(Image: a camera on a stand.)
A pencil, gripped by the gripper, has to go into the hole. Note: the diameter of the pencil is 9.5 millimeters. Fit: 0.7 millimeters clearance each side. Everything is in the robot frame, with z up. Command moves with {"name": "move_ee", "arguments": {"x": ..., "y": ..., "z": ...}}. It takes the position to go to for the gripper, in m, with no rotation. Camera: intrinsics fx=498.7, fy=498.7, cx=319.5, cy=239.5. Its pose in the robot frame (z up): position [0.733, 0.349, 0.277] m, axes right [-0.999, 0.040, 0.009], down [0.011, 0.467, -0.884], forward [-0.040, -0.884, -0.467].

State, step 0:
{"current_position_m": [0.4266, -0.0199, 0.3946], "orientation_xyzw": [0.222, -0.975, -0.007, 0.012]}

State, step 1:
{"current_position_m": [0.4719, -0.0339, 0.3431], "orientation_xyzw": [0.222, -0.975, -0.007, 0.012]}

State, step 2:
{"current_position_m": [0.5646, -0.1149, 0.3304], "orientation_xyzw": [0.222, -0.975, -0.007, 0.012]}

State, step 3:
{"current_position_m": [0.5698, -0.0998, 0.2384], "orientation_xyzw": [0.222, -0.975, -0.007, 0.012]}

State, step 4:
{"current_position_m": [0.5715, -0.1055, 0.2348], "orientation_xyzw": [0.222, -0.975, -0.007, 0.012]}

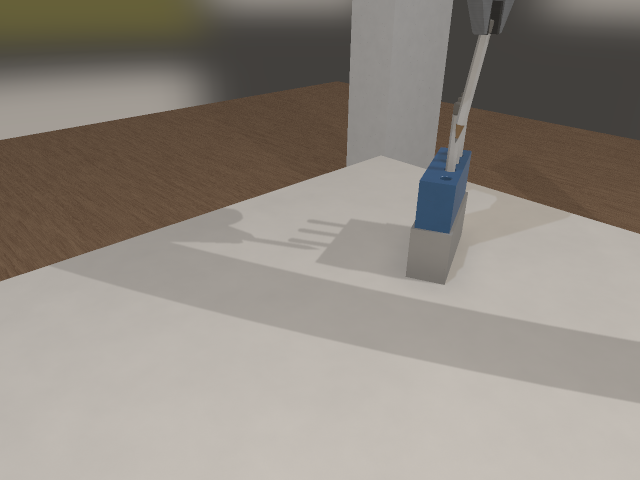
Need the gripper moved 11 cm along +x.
{"name": "move_ee", "arguments": {"x": 0.6815, "y": -0.1055, "z": 0.2348}}

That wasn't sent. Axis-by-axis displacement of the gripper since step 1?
[0.0996, -0.0716, -0.1083]
